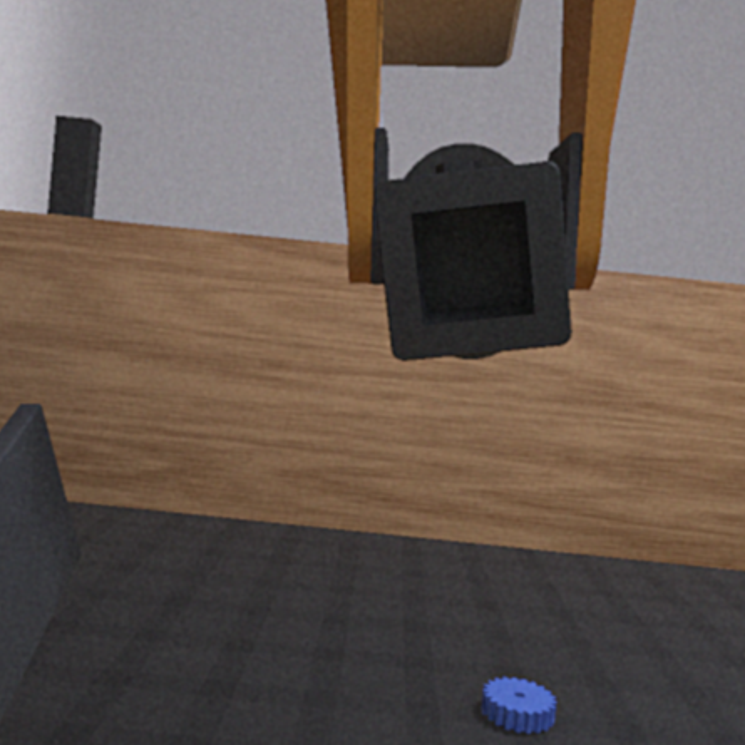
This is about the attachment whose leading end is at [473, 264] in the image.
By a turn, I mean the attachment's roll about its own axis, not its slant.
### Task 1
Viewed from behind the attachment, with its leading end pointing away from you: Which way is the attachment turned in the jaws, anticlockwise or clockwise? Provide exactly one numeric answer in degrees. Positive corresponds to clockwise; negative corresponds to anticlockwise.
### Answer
8

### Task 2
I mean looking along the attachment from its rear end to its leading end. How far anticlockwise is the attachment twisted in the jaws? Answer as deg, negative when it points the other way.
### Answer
-8

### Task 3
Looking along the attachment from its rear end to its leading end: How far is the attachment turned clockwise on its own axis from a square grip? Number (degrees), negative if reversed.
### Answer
8
